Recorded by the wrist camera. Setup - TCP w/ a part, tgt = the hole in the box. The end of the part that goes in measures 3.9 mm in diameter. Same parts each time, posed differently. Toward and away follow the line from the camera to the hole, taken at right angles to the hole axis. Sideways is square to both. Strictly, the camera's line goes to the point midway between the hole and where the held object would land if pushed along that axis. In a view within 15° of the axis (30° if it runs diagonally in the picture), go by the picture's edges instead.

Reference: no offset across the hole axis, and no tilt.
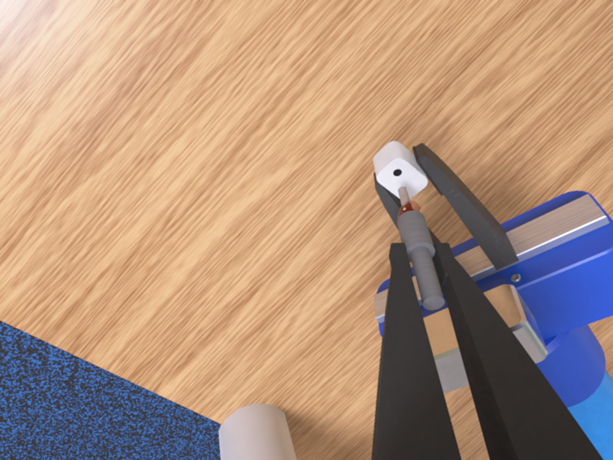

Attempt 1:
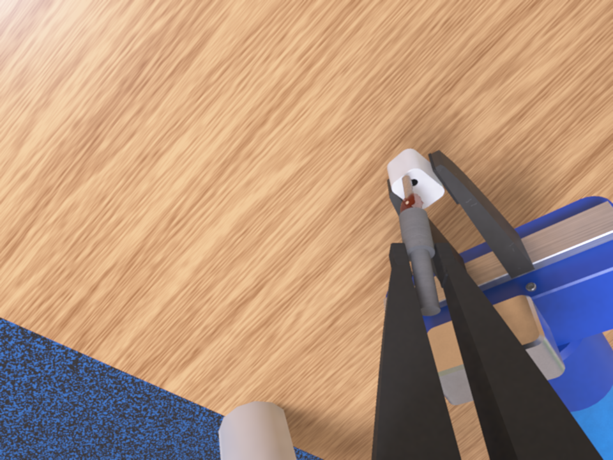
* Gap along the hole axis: 5.1 mm

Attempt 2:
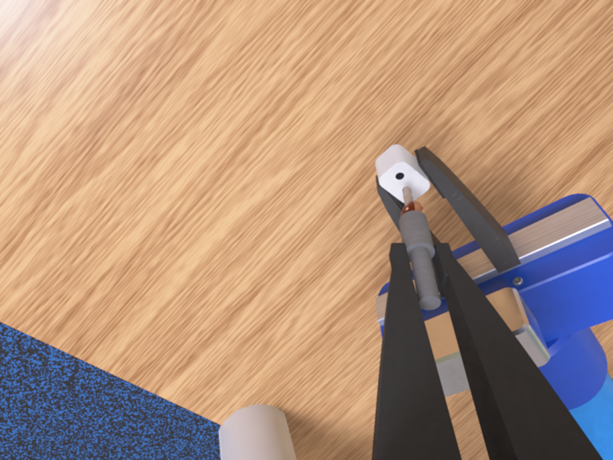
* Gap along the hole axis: 12.4 mm

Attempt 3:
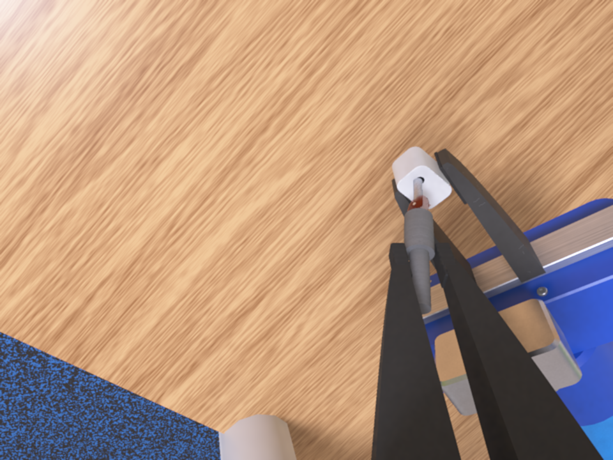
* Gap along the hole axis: 1.2 mm

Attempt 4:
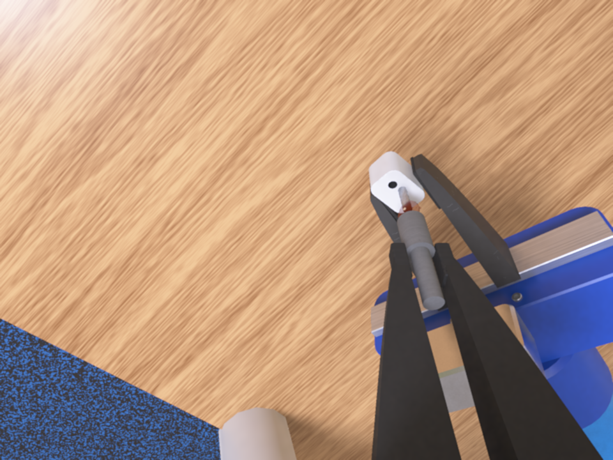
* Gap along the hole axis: 2.6 mm

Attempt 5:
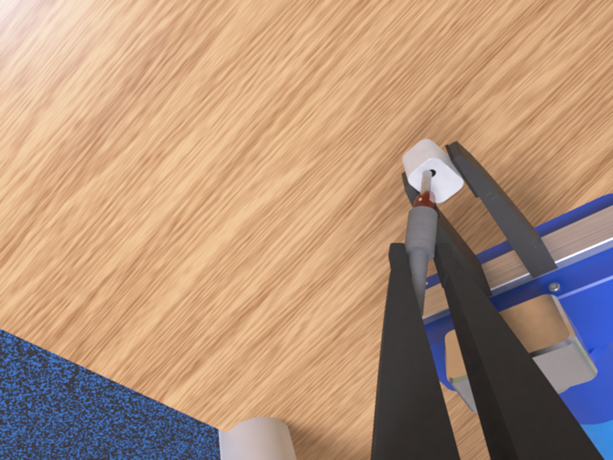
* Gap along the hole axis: 2.1 mm
